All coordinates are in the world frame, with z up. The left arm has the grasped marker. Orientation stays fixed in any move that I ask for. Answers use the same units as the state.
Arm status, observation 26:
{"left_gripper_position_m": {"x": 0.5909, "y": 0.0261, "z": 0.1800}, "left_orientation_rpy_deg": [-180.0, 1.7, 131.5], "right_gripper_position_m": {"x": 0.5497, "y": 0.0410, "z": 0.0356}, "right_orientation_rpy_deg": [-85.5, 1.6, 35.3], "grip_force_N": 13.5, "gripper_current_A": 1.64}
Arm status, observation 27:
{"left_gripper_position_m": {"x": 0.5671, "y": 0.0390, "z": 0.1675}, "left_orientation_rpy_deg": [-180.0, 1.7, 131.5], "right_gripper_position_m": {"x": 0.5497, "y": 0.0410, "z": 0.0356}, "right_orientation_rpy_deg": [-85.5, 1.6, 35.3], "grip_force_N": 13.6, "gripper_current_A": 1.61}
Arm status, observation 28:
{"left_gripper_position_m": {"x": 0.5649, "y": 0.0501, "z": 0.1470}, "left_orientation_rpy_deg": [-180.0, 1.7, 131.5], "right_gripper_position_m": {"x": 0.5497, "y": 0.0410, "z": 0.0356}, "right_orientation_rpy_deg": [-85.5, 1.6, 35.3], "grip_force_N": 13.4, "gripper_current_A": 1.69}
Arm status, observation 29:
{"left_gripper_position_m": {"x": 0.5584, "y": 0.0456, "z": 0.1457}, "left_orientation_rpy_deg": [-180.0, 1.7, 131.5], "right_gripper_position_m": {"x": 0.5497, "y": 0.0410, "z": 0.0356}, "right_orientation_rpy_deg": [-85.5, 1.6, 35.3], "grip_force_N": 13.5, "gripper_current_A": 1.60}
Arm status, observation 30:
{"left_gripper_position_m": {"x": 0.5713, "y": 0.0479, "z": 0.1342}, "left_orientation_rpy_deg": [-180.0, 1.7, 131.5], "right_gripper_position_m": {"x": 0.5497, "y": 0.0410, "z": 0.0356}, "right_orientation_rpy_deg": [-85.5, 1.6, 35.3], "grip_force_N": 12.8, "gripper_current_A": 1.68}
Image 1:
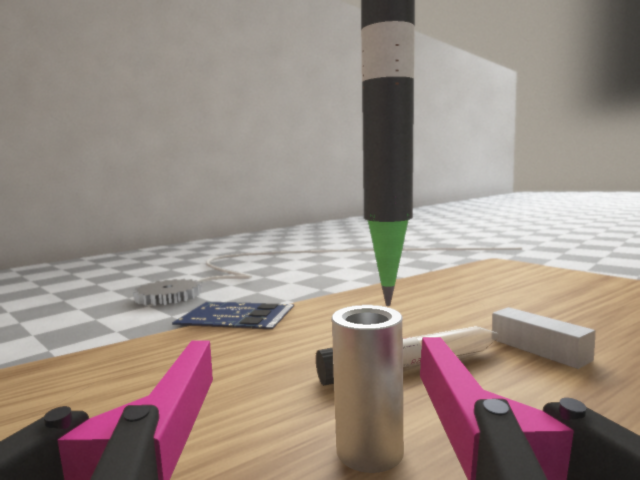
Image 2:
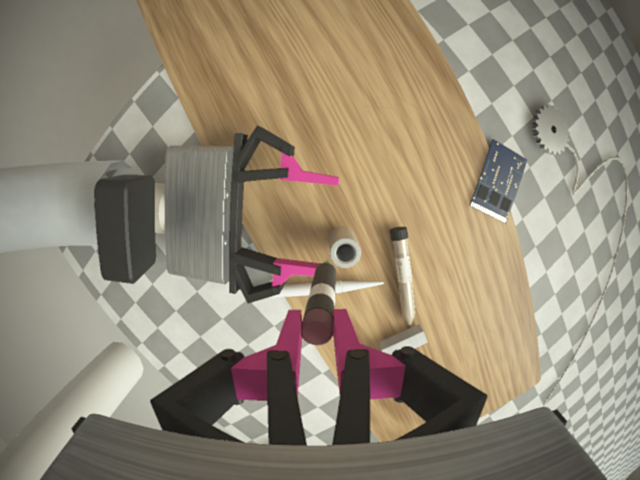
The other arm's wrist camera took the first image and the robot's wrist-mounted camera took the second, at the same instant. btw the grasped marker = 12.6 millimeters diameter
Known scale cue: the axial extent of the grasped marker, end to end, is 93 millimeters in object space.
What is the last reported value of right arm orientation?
[-85.5, 1.6, 35.3]
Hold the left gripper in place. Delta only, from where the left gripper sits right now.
{"x": 0.0000, "y": 0.0000, "z": 0.0000}
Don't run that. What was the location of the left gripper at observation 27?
{"x": 0.5671, "y": 0.0390, "z": 0.1675}
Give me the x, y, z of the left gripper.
{"x": 0.5713, "y": 0.0479, "z": 0.1342}
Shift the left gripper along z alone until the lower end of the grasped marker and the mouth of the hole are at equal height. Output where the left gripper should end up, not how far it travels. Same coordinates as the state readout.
{"x": 0.5713, "y": 0.0479, "z": 0.1273}
